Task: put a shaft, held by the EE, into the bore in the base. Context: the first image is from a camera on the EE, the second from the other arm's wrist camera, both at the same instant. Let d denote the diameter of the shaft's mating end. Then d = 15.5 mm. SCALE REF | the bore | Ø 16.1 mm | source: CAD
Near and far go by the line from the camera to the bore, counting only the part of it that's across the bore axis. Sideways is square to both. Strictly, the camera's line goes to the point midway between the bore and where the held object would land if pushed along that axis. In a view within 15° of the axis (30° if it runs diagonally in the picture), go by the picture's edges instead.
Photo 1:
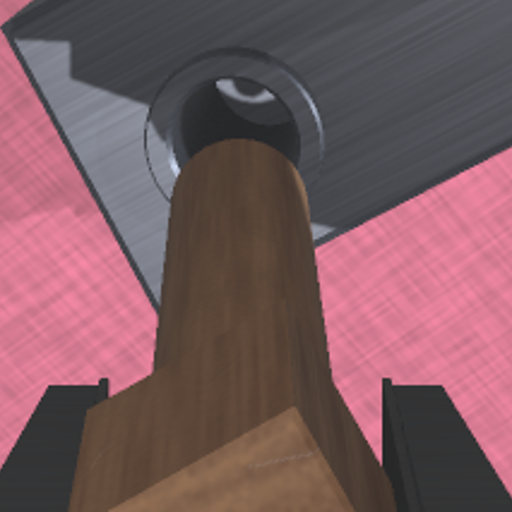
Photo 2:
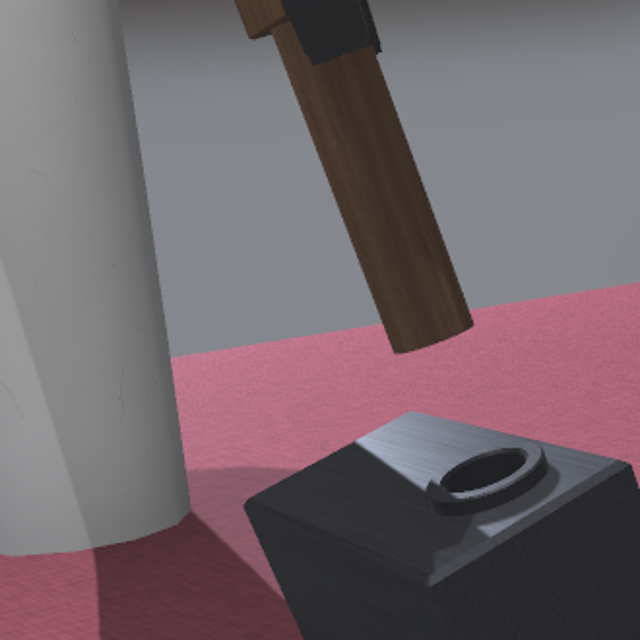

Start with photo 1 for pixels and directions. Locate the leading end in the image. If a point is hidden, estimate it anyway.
x=239, y=207

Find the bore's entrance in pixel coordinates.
x=232, y=143

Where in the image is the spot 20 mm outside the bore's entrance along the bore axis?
x=208, y=192

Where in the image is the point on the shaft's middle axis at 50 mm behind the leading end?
x=241, y=399

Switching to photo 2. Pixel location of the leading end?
x=434, y=338

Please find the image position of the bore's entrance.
x=483, y=469

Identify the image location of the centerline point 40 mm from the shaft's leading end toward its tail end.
x=354, y=124

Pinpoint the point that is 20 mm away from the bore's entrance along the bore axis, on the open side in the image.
x=447, y=372

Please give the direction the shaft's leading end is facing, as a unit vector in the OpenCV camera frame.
[0.32, 0.91, 0.24]

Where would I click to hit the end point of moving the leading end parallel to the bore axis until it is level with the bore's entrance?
x=481, y=462

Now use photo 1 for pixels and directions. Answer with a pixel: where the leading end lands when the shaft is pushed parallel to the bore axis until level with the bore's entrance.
x=266, y=142

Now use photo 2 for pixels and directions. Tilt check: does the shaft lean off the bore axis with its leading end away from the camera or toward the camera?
Toward

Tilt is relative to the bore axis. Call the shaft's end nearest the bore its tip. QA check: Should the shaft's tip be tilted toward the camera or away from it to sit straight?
The tip should be tilted 8° away from the camera.

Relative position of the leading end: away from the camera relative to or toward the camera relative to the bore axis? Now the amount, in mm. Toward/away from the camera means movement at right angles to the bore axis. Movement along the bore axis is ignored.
Away, 4 mm

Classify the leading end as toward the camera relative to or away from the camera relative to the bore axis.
Away

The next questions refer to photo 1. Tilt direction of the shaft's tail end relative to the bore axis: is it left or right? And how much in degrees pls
Right, 7°

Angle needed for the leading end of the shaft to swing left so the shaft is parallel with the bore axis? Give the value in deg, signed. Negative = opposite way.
-7
